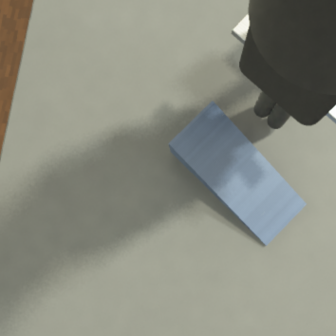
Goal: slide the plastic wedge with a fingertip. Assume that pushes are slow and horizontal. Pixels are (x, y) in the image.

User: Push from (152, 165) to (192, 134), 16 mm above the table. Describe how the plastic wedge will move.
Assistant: It slides, and turns clockwise by about 20° (seen from above).
